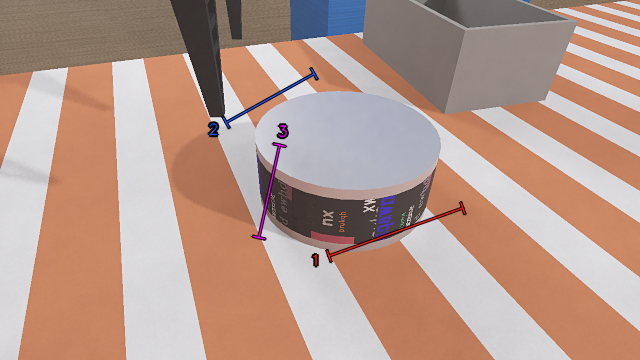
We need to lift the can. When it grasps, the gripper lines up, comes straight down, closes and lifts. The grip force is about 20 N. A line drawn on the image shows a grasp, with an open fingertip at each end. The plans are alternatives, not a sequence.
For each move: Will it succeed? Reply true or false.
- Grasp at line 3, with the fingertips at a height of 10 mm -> false
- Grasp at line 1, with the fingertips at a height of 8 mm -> false
